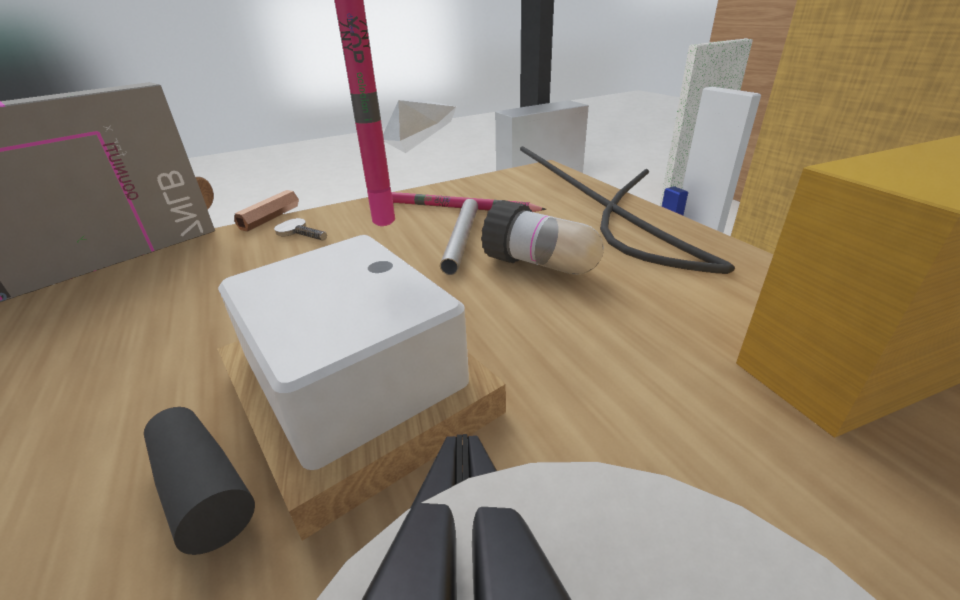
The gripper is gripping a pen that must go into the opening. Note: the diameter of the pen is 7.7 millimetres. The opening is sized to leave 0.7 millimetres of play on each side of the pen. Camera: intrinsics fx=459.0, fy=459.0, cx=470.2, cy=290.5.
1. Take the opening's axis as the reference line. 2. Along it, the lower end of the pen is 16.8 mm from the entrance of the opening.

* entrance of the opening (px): [380, 266]
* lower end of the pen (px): [384, 222]
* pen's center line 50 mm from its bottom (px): [357, 55]
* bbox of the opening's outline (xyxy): [367, 260, 393, 273]
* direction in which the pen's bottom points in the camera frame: [0.05, 0.84, 0.53]
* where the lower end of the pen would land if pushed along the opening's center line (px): [391, 266]

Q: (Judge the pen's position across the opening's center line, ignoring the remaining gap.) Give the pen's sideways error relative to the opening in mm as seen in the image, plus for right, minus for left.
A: +3.8 mm

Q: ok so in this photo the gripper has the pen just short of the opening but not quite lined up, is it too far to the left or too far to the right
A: too far to the right

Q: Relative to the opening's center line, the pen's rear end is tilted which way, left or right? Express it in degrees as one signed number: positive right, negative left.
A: 0

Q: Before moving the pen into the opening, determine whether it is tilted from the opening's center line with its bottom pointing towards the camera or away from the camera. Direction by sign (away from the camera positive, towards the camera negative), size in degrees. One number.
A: 0
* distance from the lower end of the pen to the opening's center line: 3.9 mm
